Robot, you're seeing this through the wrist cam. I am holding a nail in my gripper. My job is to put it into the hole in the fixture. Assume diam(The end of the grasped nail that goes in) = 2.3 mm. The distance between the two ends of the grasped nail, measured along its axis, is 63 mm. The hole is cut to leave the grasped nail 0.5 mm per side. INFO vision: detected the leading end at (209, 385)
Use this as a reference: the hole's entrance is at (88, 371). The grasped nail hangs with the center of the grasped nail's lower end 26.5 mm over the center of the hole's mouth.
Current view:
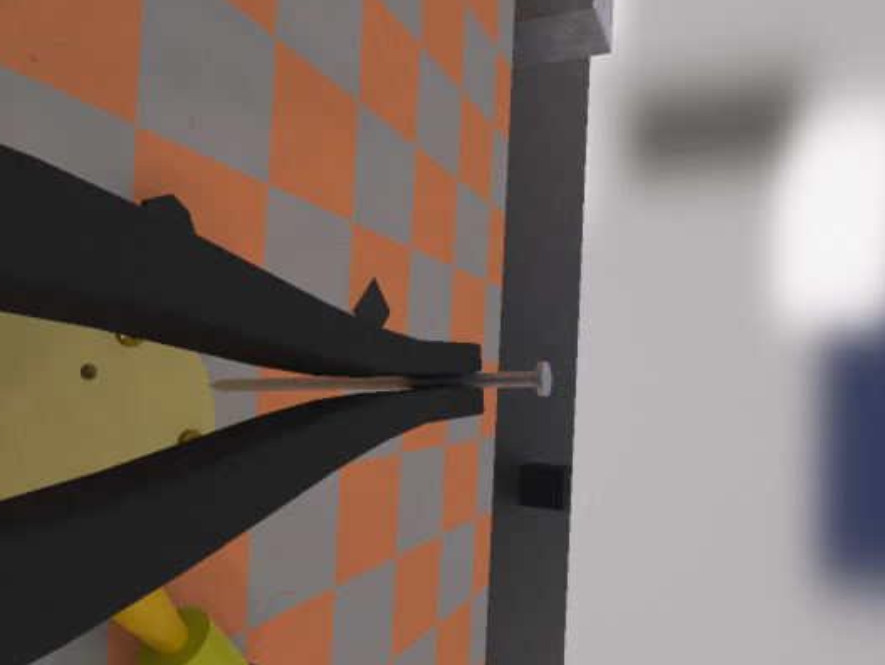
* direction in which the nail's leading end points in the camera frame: [-0.93, 0.02, 0.37]
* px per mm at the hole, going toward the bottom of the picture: 5.2
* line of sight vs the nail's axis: 44°
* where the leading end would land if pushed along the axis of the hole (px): (107, 379)
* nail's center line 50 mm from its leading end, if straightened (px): (461, 400)
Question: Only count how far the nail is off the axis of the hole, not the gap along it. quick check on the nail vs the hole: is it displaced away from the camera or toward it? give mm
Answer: away from the camera, 4 mm
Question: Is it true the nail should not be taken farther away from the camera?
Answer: Yes
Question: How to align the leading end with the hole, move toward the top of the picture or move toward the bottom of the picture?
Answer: up
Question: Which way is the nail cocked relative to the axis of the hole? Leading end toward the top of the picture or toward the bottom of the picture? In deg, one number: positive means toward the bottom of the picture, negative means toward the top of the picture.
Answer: 3
